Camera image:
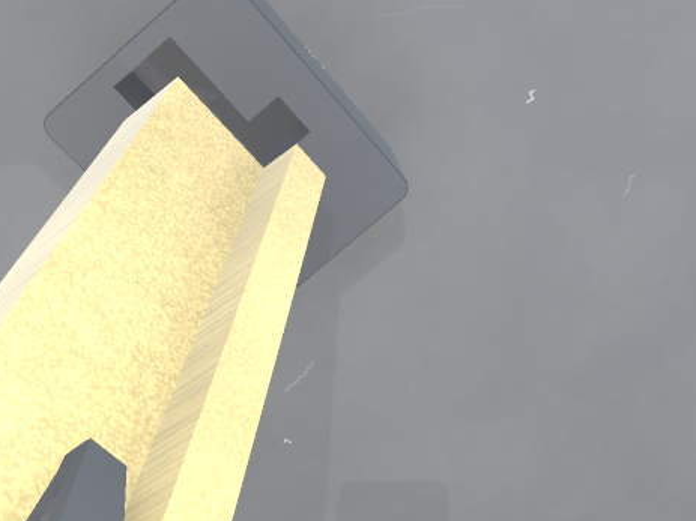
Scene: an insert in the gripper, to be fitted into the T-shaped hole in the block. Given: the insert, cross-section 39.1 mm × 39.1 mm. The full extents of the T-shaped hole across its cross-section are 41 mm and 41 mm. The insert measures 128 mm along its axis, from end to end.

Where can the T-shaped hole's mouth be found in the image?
(199, 123)

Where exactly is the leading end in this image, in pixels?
(211, 160)

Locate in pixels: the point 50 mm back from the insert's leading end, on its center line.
(154, 269)

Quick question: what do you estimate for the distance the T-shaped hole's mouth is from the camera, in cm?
25.8 cm

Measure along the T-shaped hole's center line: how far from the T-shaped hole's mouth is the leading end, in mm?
Hard to tell from nearly end-on: roughly 19 to 45 mm. A look from the side would settle it.

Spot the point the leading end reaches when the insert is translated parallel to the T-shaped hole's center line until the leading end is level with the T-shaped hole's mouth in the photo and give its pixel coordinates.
(219, 140)

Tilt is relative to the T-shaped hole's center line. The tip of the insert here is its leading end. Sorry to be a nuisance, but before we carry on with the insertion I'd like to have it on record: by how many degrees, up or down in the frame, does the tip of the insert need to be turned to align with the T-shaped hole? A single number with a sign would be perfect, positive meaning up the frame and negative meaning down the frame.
-13°

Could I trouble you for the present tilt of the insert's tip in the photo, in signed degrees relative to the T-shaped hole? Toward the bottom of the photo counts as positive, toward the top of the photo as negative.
-13°

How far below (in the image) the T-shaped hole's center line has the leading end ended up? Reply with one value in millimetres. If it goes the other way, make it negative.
4.9

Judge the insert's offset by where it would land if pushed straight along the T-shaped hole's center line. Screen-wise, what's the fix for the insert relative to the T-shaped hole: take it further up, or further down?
Take it further up on the screen.
